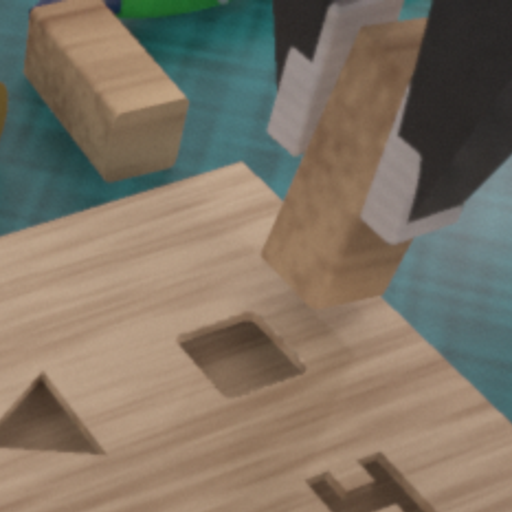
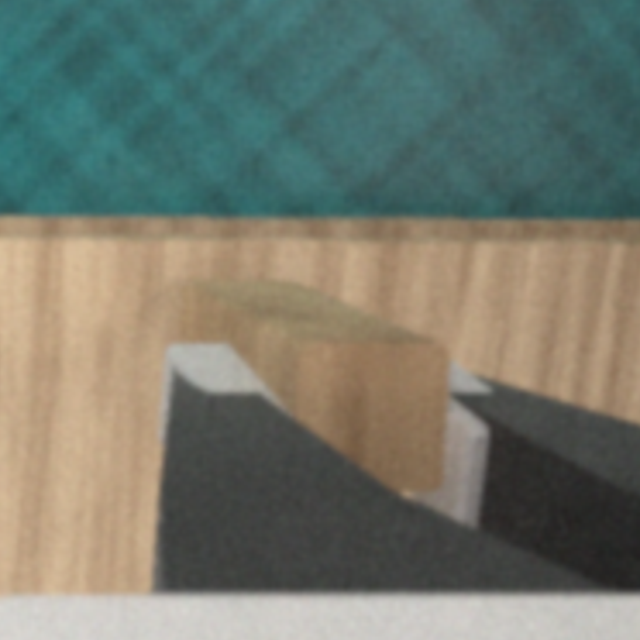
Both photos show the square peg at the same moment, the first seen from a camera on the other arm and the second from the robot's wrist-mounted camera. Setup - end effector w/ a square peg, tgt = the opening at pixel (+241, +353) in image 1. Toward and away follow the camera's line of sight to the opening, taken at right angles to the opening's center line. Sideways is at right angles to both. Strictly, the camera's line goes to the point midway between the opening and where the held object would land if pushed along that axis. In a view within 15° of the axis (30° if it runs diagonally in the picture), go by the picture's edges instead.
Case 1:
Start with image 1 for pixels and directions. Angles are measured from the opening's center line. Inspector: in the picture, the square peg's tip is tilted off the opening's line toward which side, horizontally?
Left

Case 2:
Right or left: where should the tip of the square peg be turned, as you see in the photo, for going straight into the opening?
right

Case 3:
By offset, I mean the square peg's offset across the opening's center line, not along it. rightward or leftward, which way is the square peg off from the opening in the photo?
rightward

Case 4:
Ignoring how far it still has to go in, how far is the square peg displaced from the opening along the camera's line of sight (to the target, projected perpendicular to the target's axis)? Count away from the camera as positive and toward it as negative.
+13.1 mm

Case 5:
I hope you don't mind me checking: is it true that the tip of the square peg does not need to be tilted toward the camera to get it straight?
Yes

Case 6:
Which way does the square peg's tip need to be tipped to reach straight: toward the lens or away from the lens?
Away from the lens, by 6°.
